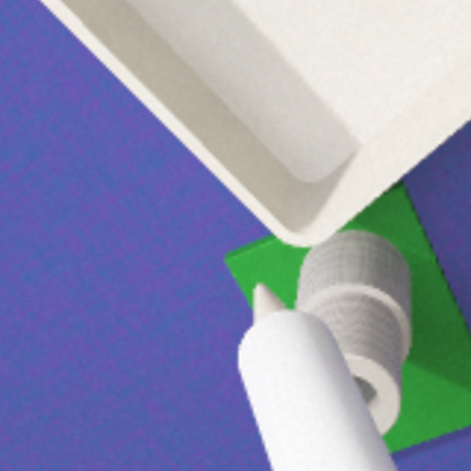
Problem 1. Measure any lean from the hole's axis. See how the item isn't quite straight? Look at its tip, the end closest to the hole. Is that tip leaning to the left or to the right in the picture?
Left
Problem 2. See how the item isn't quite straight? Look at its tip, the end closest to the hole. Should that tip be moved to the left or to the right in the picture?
Right
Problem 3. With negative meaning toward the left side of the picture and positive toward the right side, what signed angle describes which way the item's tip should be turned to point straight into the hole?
+15°
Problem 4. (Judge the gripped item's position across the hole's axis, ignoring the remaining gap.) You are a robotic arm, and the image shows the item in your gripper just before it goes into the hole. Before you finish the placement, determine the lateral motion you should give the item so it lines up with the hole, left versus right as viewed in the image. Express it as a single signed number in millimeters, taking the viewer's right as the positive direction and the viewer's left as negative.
+18.4 mm
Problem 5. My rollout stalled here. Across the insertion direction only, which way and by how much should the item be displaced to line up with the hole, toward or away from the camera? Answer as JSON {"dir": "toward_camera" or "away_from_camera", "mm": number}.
{"dir": "away_from_camera", "mm": 28.1}
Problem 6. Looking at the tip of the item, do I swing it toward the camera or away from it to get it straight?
Toward
